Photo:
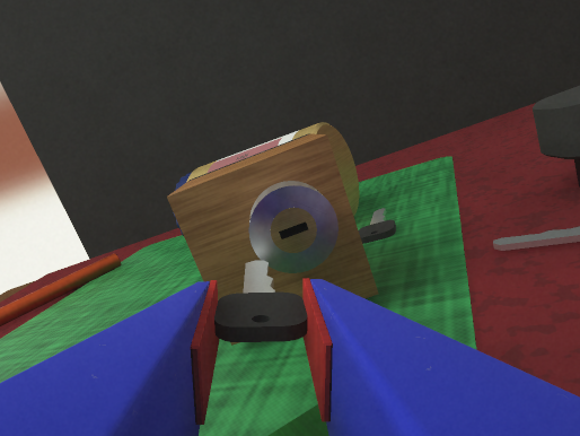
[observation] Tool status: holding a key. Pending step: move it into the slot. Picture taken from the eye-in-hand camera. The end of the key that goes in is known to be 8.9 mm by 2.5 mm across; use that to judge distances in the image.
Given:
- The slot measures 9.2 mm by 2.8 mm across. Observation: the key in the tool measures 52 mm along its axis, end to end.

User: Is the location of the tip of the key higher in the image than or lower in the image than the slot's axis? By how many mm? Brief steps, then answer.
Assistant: Tip at (259, 263), slot at (293, 230)
Gap along the axis ≈ 1.8 mm
Pushed straight in, it lands at (259, 262)
Its miss has a component of 31.6 px toward the bottom of the picture
Scale that way ≈ 3.0 px/mm
Offset = 31.6 / 3.0 = 10.5 mm
=> 10.5 mm lower
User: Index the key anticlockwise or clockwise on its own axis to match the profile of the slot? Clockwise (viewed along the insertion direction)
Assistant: Anticlockwise
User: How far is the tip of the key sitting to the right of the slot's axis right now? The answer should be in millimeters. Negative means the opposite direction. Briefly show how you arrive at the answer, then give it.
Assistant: Tip at (259, 263), slot at (293, 230)
Gap along the axis ≈ 1.8 mm
Pushed straight in, it lands at (259, 262)
Its miss has a component of 33.7 px to the left
Scale that way ≈ 3.09 px/mm
Offset = 33.7 / 3.09 = 10.9 mm
=> -10.9
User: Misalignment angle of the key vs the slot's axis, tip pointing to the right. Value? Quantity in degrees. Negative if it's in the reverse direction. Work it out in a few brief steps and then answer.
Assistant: Tip at (259, 263)
50 mm back along its center line: (261, 330)
If it were straight, that would be at (261, 330)
The difference has a component of 0.0 px to the right
At about 4.64 px/mm, that's 0.0 / 4.64 = 0.0 mm
Its back end leans asin(0.0 / 50) = 0° that way
=> 0
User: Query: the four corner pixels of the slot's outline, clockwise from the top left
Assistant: (278, 231), (305, 221), (308, 229), (281, 239)
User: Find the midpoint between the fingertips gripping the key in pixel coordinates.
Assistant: (260, 308)
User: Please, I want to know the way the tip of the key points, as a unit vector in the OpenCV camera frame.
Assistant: [-0.01, -0.27, 0.96]
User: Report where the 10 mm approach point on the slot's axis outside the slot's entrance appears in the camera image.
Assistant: (296, 237)
